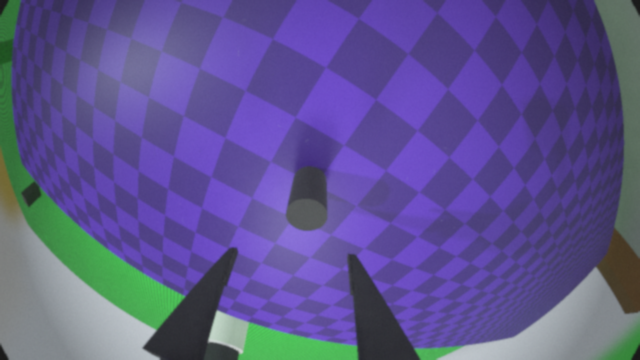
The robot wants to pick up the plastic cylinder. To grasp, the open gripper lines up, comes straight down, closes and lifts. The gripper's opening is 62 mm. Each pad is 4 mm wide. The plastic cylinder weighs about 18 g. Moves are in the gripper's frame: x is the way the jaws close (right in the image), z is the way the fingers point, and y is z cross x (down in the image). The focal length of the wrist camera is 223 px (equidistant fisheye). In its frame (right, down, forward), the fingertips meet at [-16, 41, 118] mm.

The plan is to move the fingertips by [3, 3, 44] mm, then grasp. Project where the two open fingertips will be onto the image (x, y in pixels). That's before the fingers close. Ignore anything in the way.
[260, 208] and [346, 211]

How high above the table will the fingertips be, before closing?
20 mm

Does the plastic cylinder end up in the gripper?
No

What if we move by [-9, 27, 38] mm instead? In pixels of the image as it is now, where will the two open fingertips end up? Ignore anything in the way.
[246, 235] and [326, 240]

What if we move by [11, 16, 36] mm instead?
[270, 229] and [355, 232]

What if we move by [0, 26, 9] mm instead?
[249, 265] and [341, 271]

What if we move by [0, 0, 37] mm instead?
[253, 209] and [342, 213]
